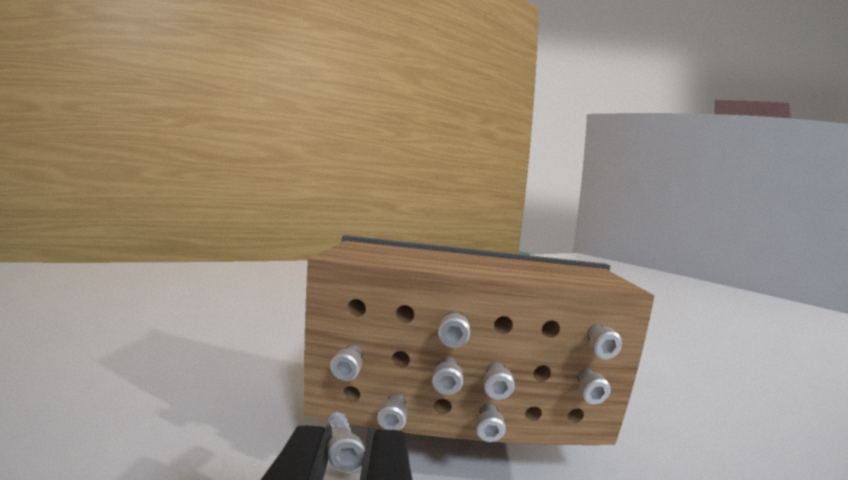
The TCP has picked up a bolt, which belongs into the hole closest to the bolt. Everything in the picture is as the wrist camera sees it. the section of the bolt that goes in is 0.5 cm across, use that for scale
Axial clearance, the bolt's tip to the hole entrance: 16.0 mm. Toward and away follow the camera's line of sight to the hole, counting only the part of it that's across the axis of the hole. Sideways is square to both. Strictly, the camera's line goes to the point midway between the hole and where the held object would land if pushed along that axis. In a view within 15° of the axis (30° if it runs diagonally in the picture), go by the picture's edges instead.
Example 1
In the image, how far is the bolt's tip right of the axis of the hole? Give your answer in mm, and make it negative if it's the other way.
0.0
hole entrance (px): (351, 393)
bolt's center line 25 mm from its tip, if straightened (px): (308, 478)
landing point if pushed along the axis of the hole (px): (351, 393)
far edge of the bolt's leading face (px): (334, 429)
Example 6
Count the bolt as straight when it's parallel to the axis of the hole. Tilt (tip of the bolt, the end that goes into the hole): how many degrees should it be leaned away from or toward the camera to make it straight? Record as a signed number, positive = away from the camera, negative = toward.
-22°
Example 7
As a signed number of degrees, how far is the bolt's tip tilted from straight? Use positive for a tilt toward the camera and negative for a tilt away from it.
-22°
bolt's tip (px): (337, 421)
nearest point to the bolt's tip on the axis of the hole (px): (337, 421)
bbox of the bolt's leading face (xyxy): [328, 412, 346, 429]
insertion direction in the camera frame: [0.08, -0.11, 0.99]
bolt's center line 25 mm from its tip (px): (347, 454)
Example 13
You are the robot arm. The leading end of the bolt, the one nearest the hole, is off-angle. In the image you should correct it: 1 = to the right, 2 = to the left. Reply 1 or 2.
1
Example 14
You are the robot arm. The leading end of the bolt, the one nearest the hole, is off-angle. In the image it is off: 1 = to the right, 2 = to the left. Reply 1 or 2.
2
